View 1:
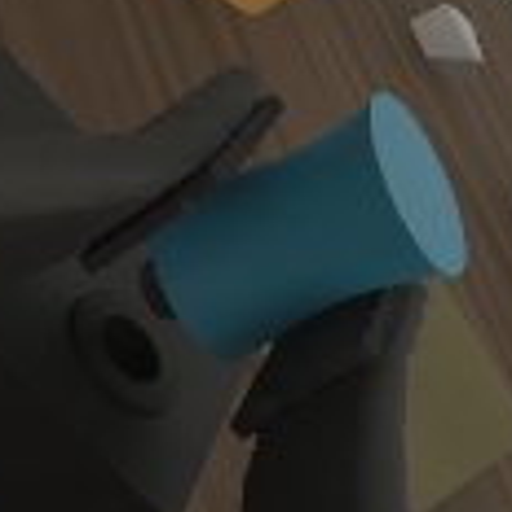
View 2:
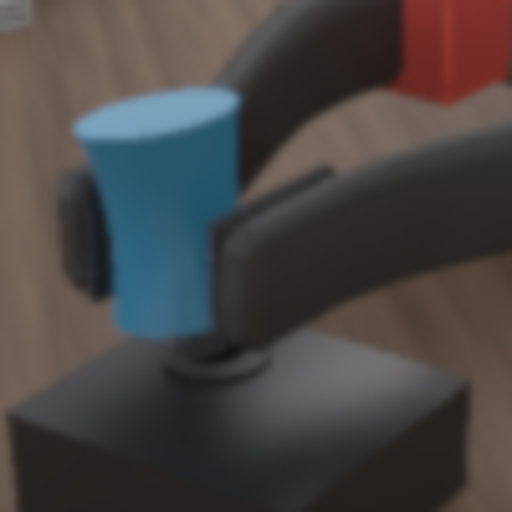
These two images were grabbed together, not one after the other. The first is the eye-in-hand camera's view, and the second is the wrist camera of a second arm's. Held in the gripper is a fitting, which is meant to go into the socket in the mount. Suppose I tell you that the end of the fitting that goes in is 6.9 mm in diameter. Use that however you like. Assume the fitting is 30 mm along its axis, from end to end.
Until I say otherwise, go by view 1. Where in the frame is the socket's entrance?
(131, 348)

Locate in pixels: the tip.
(159, 292)

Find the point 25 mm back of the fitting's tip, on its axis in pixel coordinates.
(377, 201)

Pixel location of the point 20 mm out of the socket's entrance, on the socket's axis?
(288, 244)

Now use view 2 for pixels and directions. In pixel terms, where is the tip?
(199, 348)

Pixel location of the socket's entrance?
(215, 351)

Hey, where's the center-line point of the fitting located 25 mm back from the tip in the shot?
(162, 152)

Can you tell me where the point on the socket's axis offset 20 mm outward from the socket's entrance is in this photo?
(208, 204)

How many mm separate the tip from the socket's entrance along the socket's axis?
3.3 mm

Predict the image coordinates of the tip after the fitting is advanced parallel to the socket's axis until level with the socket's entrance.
(200, 372)

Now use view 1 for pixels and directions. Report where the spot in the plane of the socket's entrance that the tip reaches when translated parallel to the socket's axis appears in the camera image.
(135, 308)

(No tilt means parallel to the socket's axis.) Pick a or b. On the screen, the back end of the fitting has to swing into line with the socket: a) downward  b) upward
b

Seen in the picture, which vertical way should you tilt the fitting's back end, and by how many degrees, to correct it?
Up, 10°

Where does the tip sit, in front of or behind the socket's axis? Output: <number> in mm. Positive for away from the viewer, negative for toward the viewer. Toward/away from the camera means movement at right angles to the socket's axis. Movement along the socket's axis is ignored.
4.9

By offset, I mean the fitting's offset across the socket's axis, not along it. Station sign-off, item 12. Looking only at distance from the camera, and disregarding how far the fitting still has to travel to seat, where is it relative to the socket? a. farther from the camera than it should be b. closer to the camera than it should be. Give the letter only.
a

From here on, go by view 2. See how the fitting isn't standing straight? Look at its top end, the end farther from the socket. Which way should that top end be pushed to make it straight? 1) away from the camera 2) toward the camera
2

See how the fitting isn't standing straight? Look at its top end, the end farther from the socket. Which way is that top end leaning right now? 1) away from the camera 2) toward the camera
1
